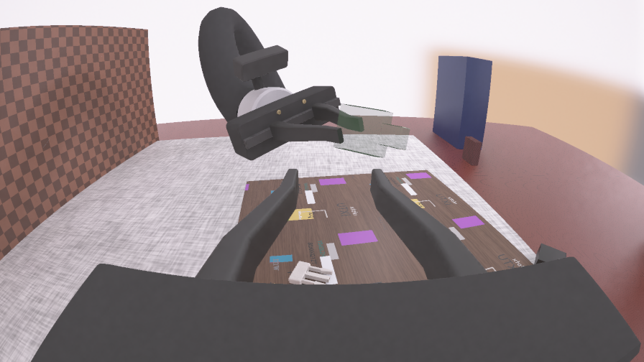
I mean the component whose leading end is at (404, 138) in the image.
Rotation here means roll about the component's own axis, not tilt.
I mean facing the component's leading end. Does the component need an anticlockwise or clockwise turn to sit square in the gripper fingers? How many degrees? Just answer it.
29° anticlockwise

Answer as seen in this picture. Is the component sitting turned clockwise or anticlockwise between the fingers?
clockwise

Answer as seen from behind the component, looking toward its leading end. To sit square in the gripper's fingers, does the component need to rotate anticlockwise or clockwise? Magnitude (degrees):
29° clockwise
